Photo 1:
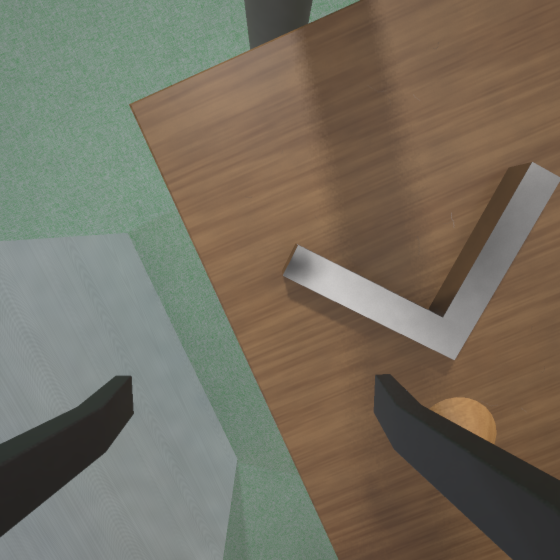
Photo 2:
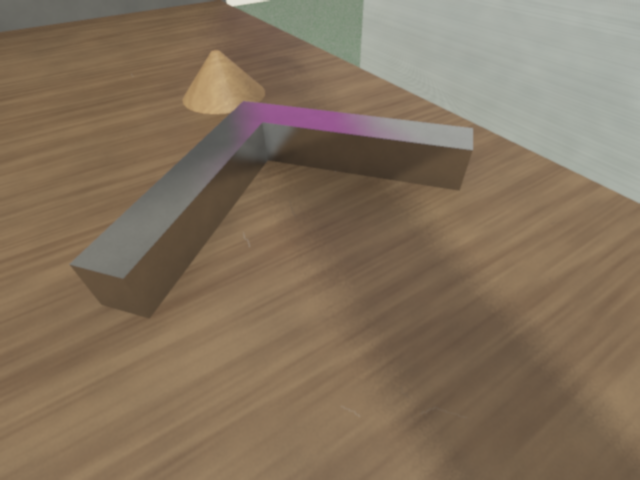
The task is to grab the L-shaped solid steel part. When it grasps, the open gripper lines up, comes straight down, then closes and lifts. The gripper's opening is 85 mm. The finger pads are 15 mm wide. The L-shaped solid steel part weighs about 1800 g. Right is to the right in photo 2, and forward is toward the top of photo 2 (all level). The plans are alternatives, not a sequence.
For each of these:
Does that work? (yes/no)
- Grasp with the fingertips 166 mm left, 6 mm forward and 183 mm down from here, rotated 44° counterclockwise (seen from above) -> no
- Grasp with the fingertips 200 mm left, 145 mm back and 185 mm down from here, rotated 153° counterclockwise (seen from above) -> no
